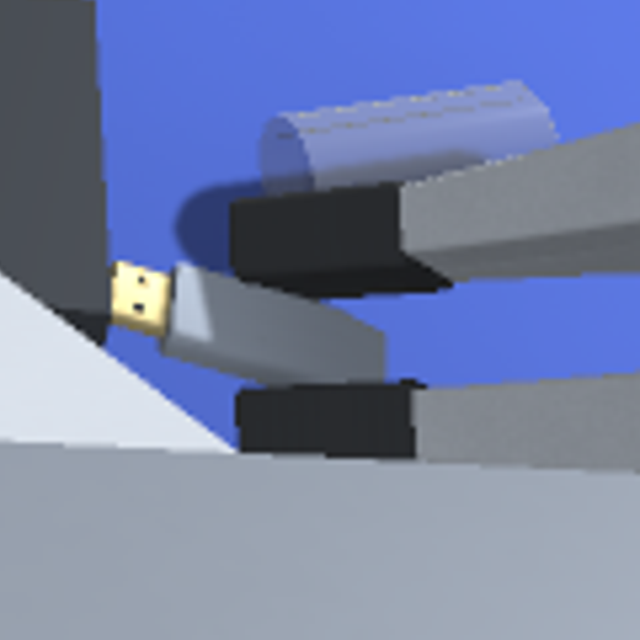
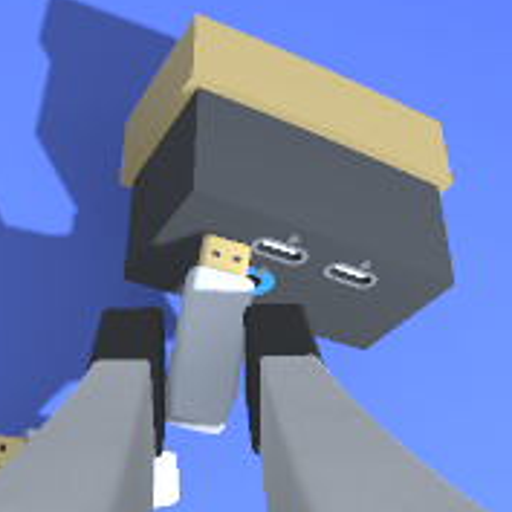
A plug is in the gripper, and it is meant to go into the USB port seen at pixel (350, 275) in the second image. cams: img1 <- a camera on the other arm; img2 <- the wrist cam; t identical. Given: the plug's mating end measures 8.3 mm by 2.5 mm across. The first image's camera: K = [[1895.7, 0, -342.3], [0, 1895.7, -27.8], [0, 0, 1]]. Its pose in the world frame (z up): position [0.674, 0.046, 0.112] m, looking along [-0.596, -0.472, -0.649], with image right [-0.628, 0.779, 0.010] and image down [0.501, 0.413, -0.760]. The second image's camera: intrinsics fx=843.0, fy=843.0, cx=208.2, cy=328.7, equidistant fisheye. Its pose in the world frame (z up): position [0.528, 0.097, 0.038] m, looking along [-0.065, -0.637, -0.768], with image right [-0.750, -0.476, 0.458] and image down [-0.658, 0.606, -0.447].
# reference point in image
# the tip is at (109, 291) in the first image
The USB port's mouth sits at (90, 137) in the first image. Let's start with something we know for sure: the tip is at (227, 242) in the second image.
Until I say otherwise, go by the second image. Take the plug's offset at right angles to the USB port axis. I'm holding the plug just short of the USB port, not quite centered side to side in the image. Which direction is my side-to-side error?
Leftward.
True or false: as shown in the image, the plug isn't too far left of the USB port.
False
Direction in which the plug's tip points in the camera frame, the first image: [-0.96, -0.27, 0.04]
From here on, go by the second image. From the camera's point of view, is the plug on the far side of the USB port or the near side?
The near side
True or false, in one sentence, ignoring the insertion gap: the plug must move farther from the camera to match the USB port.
True, it must move farther from the camera.
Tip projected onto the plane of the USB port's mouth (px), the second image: (227, 235)
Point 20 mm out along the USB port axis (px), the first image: (250, 153)
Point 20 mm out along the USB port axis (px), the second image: (358, 373)
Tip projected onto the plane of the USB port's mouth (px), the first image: (97, 289)
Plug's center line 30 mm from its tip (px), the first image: (357, 362)
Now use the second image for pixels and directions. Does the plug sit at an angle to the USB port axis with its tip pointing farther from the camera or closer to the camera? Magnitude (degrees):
Closer, 6 degrees
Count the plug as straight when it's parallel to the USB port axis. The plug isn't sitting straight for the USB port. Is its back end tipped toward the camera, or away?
Away
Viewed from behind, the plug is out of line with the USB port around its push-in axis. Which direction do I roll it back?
Clockwise
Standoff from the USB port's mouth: 1.4 mm
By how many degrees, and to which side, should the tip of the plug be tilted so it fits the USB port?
9° to the left
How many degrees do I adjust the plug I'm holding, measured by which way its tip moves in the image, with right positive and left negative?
-9°
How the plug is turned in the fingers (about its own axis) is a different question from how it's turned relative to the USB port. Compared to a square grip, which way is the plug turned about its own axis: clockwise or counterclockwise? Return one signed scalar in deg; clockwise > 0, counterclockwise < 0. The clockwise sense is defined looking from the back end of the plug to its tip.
15
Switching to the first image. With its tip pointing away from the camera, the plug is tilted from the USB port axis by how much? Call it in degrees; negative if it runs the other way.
-4
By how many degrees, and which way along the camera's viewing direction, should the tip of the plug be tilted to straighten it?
4° away from the camera
